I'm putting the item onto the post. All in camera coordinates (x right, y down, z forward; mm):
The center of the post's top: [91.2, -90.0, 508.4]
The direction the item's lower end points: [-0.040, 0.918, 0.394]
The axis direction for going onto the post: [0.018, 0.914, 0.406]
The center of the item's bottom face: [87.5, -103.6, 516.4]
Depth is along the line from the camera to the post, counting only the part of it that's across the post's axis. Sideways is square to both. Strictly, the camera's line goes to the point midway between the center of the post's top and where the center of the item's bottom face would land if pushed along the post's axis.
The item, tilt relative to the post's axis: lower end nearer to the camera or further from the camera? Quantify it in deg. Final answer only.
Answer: Nearer, 1°

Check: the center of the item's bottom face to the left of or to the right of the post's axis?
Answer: Left

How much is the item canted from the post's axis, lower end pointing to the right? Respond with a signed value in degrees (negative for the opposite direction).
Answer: -3

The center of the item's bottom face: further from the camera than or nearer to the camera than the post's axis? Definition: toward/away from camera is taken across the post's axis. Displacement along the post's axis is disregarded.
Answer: Further
